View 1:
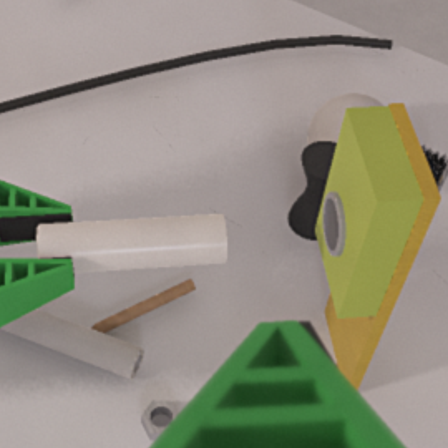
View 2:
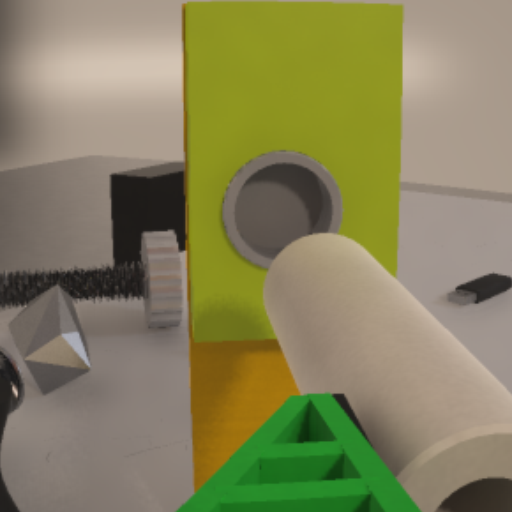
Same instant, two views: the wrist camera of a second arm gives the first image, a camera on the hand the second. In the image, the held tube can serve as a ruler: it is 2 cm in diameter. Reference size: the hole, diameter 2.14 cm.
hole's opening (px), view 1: (330, 224)
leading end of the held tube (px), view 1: (223, 238)
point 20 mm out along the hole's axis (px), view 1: (282, 227)
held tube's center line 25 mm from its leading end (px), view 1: (161, 242)
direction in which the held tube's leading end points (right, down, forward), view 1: [0.99, -0.06, 0.10]
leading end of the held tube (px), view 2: (322, 291)
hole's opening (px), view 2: (283, 212)
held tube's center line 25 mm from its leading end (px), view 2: (357, 342)
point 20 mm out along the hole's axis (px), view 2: (299, 232)
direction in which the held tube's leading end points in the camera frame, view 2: [-0.11, -0.27, 0.96]
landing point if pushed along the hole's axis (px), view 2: (283, 235)
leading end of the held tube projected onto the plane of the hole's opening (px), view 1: (328, 231)

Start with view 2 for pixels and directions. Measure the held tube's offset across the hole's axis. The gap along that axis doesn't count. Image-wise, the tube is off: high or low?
Low

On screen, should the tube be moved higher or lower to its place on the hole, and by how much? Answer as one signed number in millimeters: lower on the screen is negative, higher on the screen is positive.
+5.0 mm
